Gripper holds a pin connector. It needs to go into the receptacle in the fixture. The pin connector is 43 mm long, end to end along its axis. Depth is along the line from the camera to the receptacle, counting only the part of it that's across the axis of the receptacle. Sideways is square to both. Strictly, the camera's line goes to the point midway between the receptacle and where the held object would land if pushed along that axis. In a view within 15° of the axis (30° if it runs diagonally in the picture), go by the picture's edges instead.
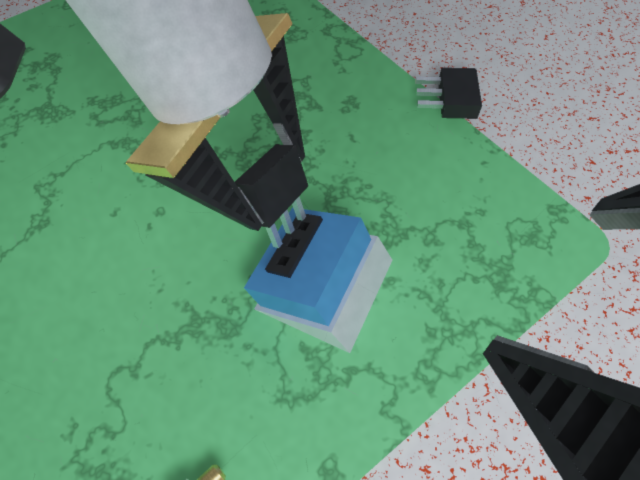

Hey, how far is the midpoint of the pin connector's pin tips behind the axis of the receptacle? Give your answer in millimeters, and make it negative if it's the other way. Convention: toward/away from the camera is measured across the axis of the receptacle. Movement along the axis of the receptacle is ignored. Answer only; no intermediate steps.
3.2

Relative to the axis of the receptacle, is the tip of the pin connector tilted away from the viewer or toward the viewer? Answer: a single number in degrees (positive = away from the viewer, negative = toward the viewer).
-8

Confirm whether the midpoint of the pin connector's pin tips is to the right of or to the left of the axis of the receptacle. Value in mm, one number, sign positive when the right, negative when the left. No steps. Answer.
1.9

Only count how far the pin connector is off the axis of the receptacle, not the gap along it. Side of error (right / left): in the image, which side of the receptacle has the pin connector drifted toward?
Right

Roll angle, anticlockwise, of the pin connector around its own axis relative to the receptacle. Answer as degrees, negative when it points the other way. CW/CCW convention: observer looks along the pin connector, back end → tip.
0

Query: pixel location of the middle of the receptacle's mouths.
(293, 242)

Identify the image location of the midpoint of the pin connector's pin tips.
(290, 231)

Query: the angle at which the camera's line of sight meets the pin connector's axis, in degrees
56 degrees

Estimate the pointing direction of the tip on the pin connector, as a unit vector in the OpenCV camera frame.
[0.25, 0.77, 0.59]

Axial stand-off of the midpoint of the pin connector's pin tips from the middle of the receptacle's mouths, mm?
5.0 mm

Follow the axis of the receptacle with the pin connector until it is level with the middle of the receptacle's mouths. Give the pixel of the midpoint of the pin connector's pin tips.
(293, 236)

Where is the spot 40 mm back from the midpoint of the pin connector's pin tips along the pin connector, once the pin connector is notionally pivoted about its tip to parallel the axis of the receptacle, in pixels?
(256, 181)
